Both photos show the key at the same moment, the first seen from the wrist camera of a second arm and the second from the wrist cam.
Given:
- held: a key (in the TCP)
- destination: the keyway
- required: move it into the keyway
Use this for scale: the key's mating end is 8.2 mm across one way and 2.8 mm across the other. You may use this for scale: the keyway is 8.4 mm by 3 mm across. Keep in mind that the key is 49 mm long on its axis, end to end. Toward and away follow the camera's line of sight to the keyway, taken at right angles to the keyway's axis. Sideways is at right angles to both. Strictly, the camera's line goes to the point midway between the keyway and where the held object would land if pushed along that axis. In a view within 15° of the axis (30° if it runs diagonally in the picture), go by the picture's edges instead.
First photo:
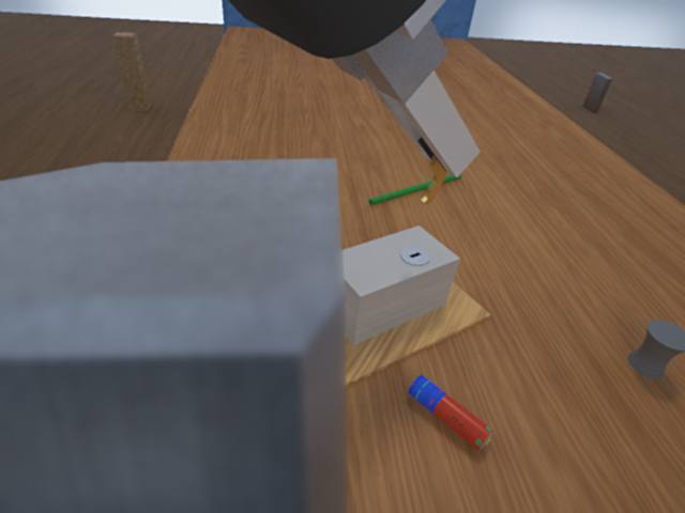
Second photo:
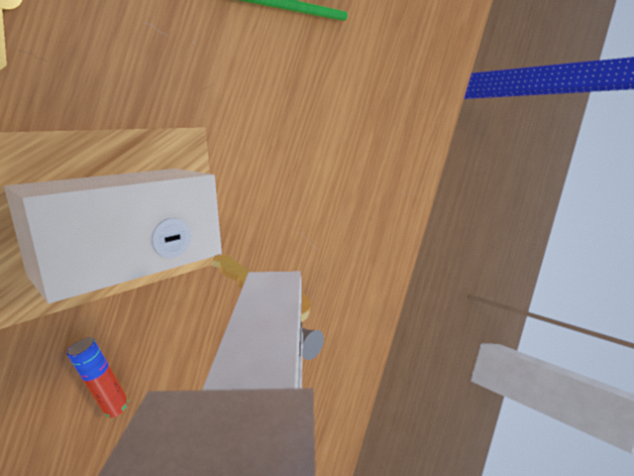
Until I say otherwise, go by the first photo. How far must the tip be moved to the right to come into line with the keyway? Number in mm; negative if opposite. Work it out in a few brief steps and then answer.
Tip at (425, 203), keyway at (415, 255)
Gap along the axis ≈ 42.0 mm
Pushed straight in, it lands at (413, 255)
Its miss has a component of 1.2 px to the left
Scale that way ≈ 1.47 px/mm
Offset = 1.2 / 1.47 = 0.8 mm
=> +0.8

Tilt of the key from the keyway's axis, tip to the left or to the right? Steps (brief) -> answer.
Tip at (425, 203)
20 mm back along its center line: (437, 179)
If it were straight, that would be at (432, 174)
The difference has a component of 6.7 px to the right
At about 1.7 px/mm, that's 6.7 / 1.7 = 3.9 mm
Its tail end leans asin(3.9 / 20) = 11° that way, so its tip points to the left
=> Left

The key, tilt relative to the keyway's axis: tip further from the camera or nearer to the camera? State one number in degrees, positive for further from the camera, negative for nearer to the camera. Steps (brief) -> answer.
If it were straight, the key would be seen about 60° from end-on
It's seen about 52° from end-on
Its tail end leans 60 - 52 = 8° nearer to the camera, so its tip points further from the camera
=> +8
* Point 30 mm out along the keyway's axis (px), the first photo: (423, 219)
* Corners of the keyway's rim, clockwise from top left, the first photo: (409, 255), (418, 252), (421, 254), (411, 258)
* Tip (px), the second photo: (216, 257)
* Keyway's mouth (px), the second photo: (172, 238)
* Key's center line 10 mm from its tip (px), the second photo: (230, 268)
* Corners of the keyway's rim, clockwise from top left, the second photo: (164, 237), (180, 233), (180, 239), (164, 243)
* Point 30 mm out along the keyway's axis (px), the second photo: (203, 251)
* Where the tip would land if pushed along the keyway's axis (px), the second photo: (171, 238)

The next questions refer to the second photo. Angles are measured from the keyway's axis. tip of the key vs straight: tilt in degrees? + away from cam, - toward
-9°

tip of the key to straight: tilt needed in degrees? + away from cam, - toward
+9°
